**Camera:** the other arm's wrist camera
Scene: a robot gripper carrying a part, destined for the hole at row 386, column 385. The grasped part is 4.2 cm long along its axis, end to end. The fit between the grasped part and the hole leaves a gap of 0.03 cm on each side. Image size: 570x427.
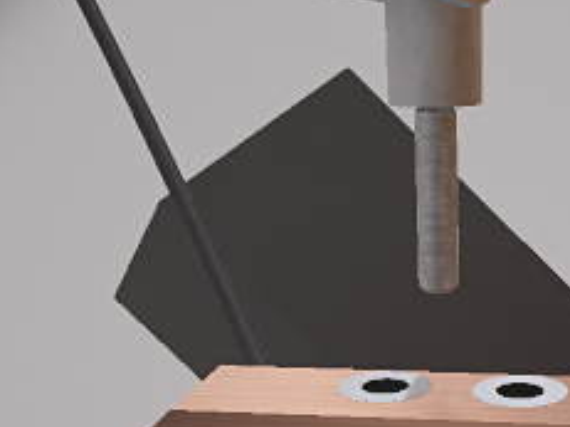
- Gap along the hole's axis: 7.7 mm
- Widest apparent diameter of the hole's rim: 48 px
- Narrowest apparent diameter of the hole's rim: 16 px
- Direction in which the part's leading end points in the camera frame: [0.01, 0.95, 0.33]
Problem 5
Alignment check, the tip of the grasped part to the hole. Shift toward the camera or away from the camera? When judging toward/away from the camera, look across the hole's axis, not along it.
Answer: Toward
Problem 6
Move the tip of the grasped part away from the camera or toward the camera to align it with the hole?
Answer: Toward
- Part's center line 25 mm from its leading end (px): (433, 25)
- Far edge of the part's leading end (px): (438, 286)
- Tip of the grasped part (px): (439, 290)
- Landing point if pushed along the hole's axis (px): (440, 362)
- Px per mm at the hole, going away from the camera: 3.4
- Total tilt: 0.0°
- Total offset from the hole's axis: 8.8 mm
